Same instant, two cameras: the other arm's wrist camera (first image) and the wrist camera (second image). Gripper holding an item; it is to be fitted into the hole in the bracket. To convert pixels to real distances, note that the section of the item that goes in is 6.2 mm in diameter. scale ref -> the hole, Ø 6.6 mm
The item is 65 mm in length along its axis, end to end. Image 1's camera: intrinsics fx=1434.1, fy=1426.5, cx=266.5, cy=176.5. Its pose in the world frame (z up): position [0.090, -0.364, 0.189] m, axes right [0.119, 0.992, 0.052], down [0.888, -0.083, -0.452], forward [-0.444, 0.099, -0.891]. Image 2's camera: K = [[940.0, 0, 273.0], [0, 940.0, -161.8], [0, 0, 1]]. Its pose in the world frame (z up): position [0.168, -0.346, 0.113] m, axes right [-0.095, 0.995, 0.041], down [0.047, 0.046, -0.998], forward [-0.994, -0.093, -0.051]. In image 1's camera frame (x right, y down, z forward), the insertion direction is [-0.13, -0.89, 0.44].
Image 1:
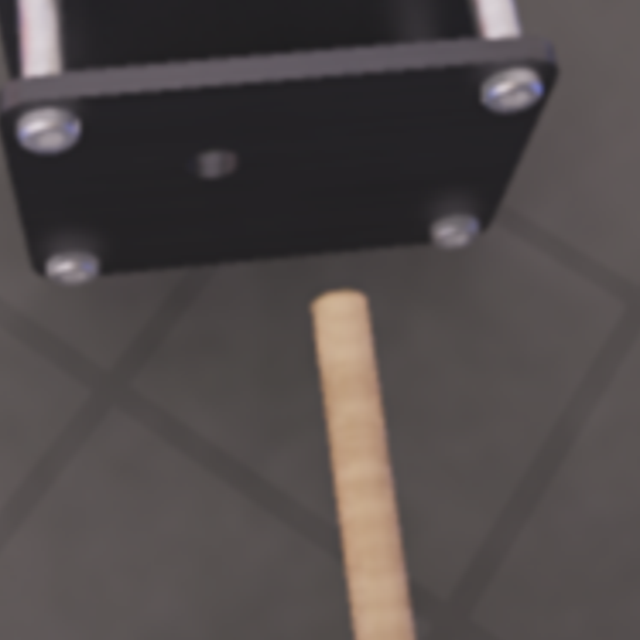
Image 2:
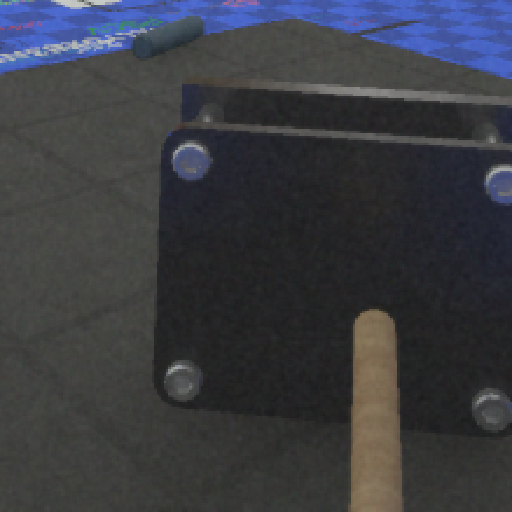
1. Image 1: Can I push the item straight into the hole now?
No. Tilt the item's back end 5° toward the camera, pivoting on its tip. Shift the item 12.4 mm left and 4.6 mm toward the camera. Then slide it straight in.
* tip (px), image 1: (338, 298)
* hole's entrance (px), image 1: (213, 164)
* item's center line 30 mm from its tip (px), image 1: (374, 558)
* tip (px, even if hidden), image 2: (374, 326)
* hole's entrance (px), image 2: (297, 244)
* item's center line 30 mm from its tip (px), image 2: (376, 489)
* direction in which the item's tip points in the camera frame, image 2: [0.10, -0.13, 0.99]
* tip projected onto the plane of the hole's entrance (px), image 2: (372, 268)
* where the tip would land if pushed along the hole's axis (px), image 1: (317, 166)
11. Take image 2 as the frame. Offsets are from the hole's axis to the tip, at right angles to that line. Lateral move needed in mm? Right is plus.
-12.9 mm
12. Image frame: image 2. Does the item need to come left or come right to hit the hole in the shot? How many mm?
Left, 12.9 mm
